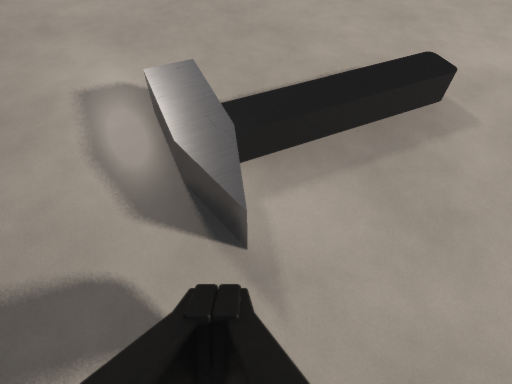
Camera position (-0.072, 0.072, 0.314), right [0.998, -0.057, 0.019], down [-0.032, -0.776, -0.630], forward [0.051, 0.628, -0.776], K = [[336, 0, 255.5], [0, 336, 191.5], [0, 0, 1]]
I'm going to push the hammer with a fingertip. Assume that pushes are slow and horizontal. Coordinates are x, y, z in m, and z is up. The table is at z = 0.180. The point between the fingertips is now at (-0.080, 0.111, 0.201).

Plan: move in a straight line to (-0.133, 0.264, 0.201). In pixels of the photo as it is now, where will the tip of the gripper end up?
(136, 67)

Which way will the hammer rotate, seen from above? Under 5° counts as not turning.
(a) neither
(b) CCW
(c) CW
a
